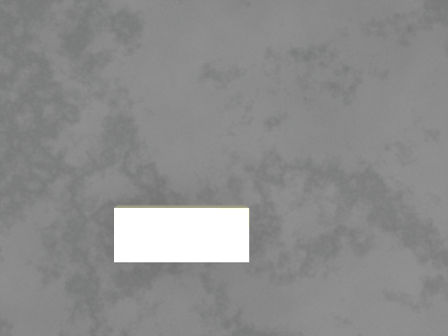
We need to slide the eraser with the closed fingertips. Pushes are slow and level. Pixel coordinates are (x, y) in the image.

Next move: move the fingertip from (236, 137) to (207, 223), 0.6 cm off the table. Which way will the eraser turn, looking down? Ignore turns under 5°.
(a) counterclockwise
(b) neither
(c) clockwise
c

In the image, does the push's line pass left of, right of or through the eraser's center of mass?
Right of it

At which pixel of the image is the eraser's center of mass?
(181, 232)

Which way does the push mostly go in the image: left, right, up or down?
down
